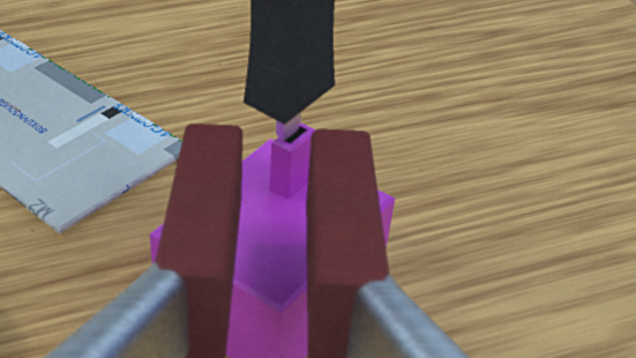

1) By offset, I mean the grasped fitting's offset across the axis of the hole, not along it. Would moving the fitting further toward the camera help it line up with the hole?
No
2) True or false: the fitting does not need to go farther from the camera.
False
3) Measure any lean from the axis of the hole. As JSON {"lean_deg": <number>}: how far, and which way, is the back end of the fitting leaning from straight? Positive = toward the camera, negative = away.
{"lean_deg": 3}
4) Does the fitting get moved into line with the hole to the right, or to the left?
right
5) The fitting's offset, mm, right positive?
-1 mm
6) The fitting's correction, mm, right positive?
1 mm
